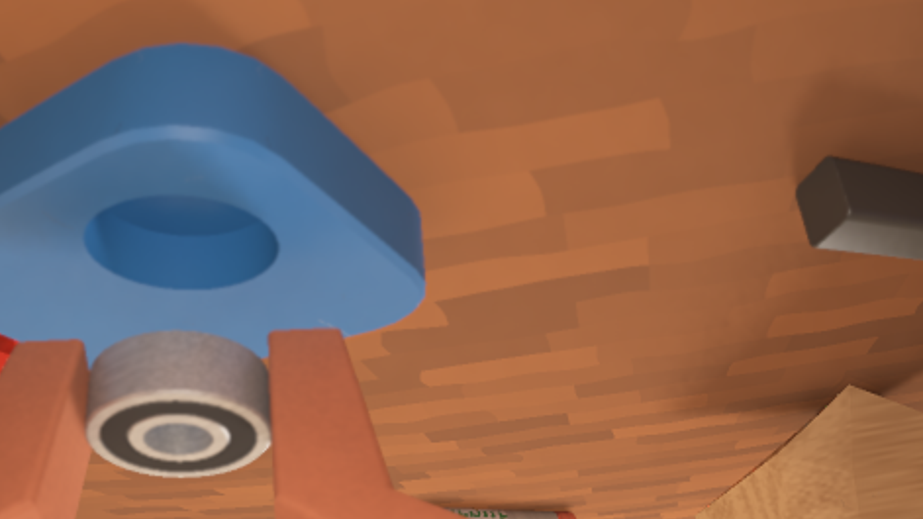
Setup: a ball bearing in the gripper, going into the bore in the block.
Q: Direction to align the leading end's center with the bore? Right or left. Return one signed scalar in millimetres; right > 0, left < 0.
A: -0.8
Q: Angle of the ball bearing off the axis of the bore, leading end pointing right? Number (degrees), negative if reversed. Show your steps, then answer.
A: Leading end at [179, 381]
10 mm back along its center line: [177, 461]
If it were straight, that would be at [174, 467]
The difference has a component of 2.5 px right
At about 9.26 px/mm, that's 2.5 / 9.26 = 0.3 mm
Its rear end leans asin(0.3 / 10) = 2° that way, so its leading end points left
Final answer: -2
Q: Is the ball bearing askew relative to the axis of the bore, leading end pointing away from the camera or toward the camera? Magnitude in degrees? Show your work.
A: If it were straight, the ball bearing would be seen about 71° from end-on
It's seen about 59° from end-on
Its rear end leans 71 - 59 = 12° toward the camera, so its leading end points away from the camera
Final answer: away, 12°
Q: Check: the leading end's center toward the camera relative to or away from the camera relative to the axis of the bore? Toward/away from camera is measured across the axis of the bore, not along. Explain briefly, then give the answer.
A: Leading end at [179, 381], bore at [180, 247]
Gap along the axis ≈ 11.5 mm
Pushed straight in, it lands at [185, 289]
Its miss has a component of 41.8 px away from the camera
Scale that way ≈ 4.04 px/mm
Offset = 41.8 / 4.04 = 10.3 mm
Final answer: away
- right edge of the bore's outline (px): [278, 254]
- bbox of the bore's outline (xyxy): [83, 194, 279, 290]
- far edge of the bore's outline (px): [178, 289]
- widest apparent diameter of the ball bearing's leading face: 180 px
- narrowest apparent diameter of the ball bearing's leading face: 93 px
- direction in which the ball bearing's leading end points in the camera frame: [-0.03, -0.82, 0.57]
